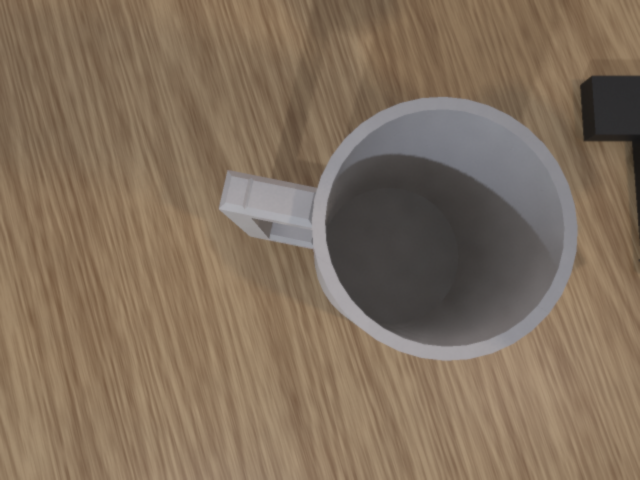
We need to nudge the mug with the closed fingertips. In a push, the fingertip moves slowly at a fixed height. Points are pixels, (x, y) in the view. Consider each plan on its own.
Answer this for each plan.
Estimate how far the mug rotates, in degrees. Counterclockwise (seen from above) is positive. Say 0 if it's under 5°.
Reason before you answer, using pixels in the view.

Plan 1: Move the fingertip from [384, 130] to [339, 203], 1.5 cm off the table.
Center of mass: [389, 242]
Looking along the push, its line passes 2.6 cm right of the center of mass.
Pushing on the right turns it counterclockwise.
Answer: 28

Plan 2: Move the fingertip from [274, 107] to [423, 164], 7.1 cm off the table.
Center of mass: [389, 242]
Looking along the push, its line passes 2.4 cm left of the center of mass.
Pushing on the left turns it clockwise.
Answer: -29
